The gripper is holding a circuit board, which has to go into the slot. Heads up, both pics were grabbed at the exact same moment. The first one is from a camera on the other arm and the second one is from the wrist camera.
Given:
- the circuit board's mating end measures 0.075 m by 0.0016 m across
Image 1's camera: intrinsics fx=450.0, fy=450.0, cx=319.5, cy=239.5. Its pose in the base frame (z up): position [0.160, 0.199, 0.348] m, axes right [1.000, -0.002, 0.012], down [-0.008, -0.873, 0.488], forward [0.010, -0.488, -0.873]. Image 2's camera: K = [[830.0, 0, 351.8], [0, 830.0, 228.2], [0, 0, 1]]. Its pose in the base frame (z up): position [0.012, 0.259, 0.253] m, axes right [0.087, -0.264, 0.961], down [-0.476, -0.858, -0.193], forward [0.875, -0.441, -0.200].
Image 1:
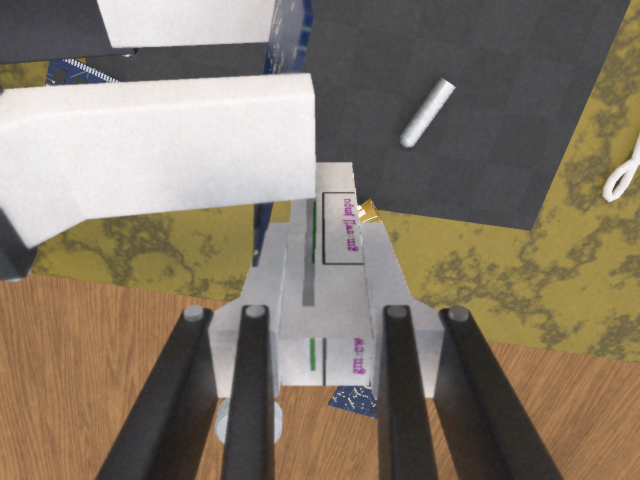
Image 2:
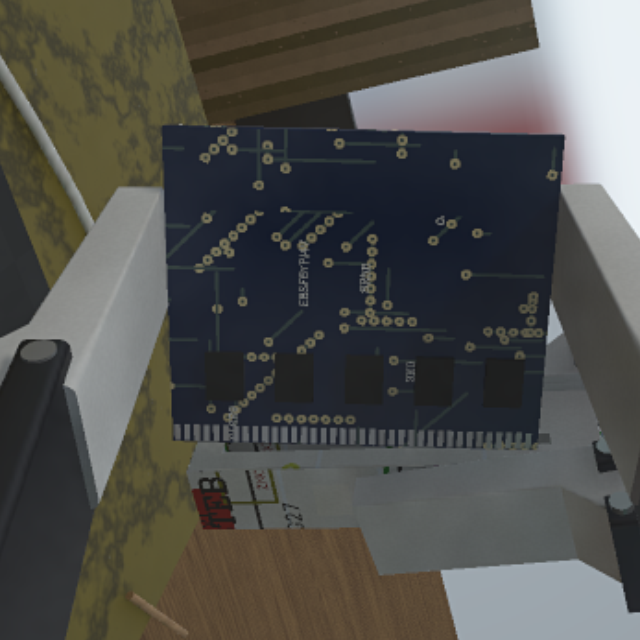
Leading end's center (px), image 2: [354, 444]
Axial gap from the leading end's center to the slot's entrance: 15.9 mm

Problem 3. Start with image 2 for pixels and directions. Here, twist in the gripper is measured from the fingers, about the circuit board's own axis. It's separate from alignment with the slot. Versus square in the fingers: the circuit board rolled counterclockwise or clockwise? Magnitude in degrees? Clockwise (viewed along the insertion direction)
Clockwise, 1°
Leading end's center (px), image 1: [256, 179]

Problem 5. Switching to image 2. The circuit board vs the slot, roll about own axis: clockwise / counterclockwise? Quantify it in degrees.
Counterclockwise, 6°

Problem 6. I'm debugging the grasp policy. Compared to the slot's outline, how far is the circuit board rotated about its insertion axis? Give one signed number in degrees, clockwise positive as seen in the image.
-6°
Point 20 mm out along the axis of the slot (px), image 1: [309, 172]
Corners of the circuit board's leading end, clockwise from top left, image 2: [182, 437], [527, 446], [529, 450], [180, 441]
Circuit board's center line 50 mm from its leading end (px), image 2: [361, 209]
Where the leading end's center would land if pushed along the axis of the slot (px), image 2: [364, 499]

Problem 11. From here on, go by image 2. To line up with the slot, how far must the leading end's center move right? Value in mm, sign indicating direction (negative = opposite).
6.0

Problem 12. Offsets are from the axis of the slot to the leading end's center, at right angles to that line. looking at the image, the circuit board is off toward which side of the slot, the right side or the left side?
the left side

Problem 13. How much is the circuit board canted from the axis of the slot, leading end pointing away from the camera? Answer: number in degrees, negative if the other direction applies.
-12

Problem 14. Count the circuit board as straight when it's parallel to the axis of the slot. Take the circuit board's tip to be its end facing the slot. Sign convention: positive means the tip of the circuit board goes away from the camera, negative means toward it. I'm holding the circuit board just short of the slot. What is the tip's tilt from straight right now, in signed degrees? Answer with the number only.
-12
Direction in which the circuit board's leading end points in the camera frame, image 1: [-0.24, 0.69, 0.68]
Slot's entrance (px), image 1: [310, 224]
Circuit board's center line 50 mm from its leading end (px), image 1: [285, 22]

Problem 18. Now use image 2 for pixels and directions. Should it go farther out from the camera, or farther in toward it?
Farther out from the camera, 16.5 mm.

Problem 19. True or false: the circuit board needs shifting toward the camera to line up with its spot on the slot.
False

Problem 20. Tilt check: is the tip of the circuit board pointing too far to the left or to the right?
left

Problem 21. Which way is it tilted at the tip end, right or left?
left
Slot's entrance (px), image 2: [382, 443]
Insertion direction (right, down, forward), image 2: [0.13, 0.88, 0.46]
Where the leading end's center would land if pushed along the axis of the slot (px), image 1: [260, 220]
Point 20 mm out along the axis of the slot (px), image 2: [372, 375]

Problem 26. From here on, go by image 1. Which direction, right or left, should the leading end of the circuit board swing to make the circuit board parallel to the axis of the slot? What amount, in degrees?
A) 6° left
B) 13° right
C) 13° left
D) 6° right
B
